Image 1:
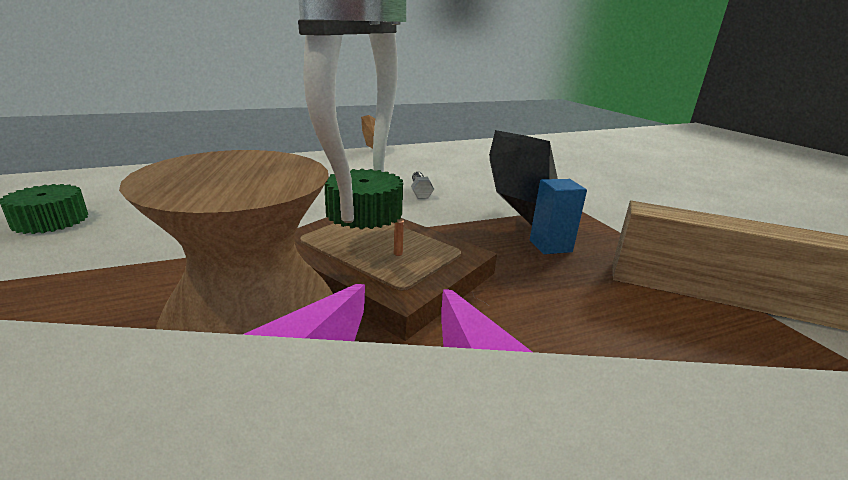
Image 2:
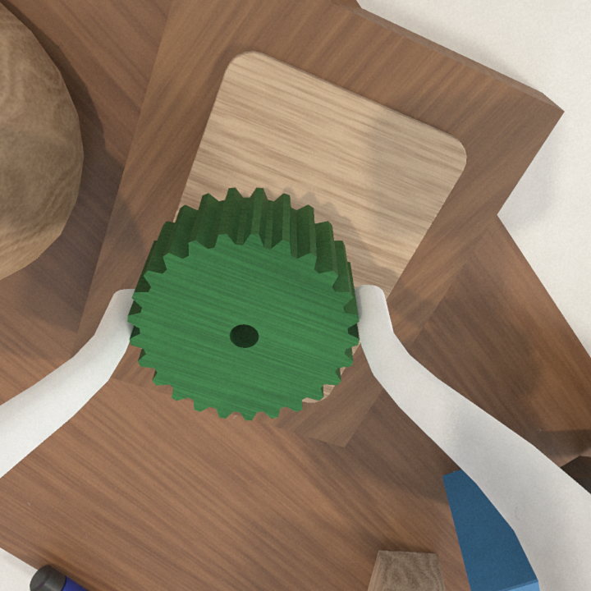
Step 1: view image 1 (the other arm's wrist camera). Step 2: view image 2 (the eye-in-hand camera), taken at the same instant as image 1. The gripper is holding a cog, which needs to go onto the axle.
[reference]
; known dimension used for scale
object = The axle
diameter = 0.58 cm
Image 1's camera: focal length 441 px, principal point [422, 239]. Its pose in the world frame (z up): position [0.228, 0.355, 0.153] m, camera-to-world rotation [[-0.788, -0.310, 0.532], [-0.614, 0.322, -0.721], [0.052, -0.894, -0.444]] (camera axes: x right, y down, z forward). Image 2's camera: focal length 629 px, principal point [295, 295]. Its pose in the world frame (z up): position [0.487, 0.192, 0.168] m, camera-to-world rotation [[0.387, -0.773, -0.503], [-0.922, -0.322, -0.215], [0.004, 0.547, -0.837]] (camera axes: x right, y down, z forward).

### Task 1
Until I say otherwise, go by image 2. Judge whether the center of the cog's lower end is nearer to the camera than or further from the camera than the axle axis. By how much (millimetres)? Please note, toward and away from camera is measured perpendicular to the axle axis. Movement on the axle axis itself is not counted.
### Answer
nearer, 23 mm
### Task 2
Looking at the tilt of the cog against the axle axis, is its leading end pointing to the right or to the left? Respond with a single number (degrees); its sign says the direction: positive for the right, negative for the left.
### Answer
0.0
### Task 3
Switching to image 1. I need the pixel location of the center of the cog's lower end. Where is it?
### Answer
[364, 213]
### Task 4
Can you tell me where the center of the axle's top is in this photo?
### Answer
[399, 219]
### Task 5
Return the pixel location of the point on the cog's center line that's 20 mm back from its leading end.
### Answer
[364, 183]
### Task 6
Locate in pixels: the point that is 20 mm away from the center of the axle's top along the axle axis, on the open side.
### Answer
[400, 189]
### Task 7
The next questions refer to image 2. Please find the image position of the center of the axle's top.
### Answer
[250, 358]
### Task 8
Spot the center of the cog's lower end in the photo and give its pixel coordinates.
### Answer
[250, 281]
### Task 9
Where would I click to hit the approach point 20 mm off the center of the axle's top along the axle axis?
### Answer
[245, 413]
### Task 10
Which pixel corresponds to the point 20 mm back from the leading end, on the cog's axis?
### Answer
[244, 332]
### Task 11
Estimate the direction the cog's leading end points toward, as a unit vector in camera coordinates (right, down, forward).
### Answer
[0.00, -0.55, 0.84]
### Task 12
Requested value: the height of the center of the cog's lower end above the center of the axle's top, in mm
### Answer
0 mm
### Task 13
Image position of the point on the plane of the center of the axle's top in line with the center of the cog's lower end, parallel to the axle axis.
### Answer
[250, 280]
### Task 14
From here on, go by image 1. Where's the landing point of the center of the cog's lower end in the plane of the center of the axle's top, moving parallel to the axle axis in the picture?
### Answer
[364, 213]
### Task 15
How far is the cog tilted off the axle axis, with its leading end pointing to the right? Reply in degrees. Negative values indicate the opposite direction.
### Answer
0.0
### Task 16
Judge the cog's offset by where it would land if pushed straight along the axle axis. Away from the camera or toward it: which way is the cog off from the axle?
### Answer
away
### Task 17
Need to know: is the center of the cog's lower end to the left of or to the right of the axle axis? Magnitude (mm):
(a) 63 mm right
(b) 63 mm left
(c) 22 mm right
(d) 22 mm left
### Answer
d
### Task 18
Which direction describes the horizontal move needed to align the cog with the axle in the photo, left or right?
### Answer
Right
